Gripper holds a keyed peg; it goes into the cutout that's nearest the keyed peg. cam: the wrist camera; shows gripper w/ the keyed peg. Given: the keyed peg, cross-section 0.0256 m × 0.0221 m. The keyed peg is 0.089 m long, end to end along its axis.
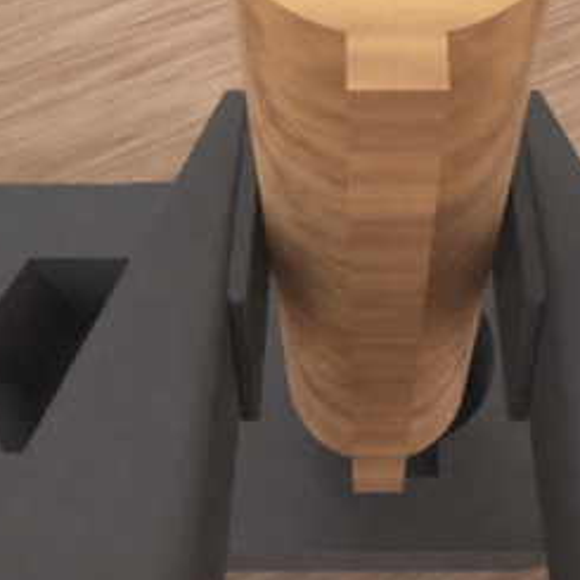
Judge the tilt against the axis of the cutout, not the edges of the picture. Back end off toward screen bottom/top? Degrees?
Toward screen top, 7°

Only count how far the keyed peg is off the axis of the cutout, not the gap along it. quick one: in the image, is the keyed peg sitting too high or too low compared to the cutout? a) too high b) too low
b

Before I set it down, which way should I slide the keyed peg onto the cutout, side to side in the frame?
Right

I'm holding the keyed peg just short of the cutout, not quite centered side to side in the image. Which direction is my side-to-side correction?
Rightward.

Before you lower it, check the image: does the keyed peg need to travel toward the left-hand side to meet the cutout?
No
